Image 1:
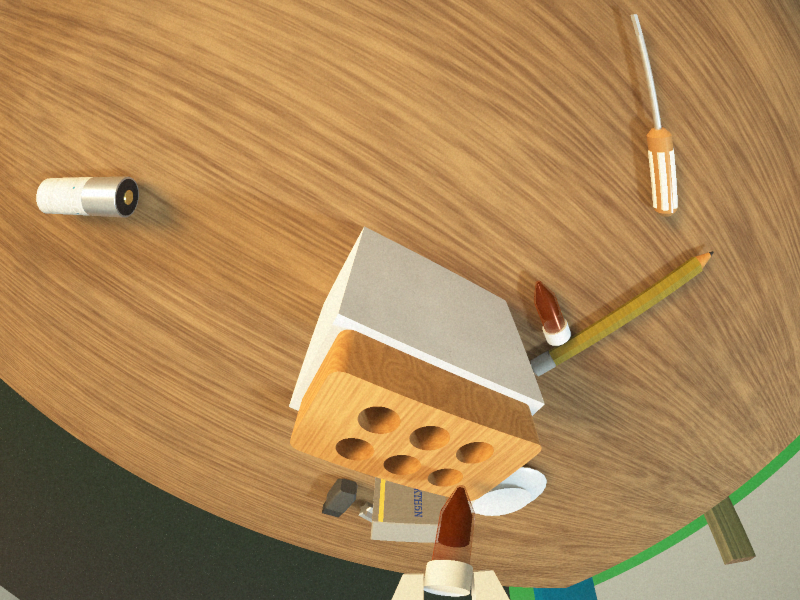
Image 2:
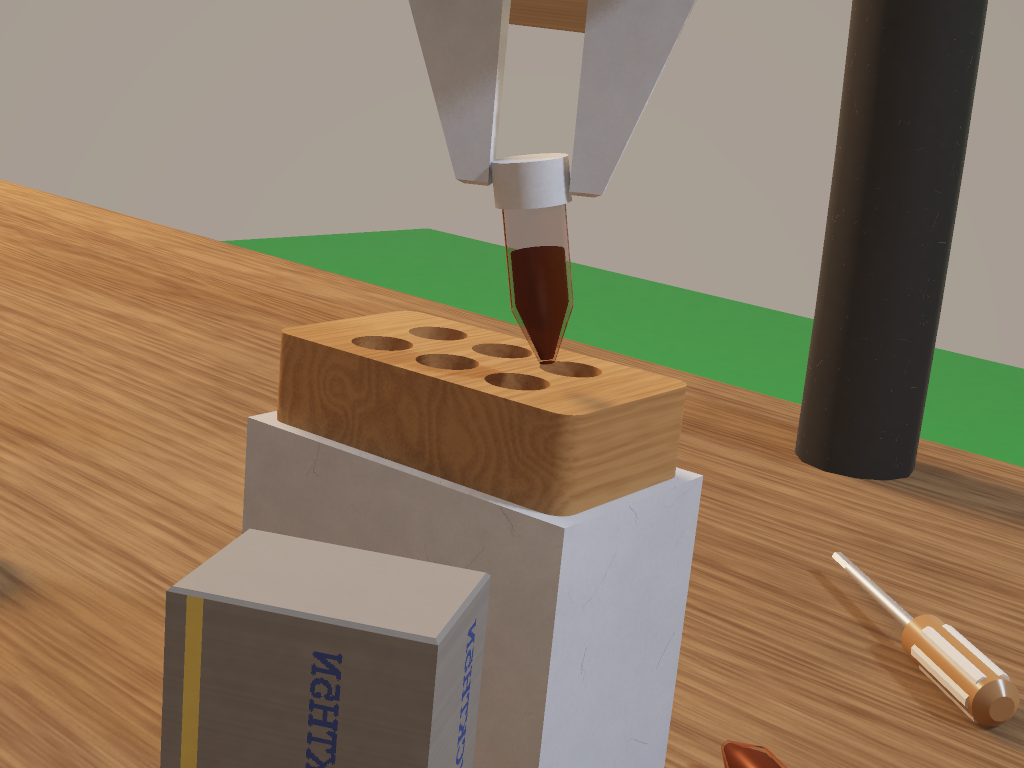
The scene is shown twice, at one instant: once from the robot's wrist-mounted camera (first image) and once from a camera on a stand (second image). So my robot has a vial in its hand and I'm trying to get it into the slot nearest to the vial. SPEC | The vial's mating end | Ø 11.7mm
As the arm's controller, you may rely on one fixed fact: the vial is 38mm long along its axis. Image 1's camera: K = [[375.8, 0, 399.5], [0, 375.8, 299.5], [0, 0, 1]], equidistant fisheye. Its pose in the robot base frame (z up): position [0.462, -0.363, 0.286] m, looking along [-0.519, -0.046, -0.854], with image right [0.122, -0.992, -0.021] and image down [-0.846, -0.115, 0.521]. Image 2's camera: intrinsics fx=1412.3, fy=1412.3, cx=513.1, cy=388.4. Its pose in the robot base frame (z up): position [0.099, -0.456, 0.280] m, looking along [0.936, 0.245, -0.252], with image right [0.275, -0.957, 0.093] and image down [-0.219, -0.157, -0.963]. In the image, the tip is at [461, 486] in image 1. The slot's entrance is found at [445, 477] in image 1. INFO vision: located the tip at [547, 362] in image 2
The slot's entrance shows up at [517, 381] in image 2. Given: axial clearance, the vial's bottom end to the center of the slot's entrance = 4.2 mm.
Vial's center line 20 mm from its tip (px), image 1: [454, 538]
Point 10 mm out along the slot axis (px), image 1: [446, 502]
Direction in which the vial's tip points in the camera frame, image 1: [0.20, -0.53, 0.82]
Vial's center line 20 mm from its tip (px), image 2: [538, 256]
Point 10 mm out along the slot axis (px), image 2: [522, 329]
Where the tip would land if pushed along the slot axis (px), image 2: [544, 384]
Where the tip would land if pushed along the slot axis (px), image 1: [460, 476]
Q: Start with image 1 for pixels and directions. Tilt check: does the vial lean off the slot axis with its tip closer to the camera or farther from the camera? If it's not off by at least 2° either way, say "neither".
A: neither
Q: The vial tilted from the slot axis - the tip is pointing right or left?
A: Right
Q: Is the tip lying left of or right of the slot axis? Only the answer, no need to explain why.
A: Right
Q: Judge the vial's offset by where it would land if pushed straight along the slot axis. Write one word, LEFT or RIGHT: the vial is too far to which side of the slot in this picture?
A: RIGHT
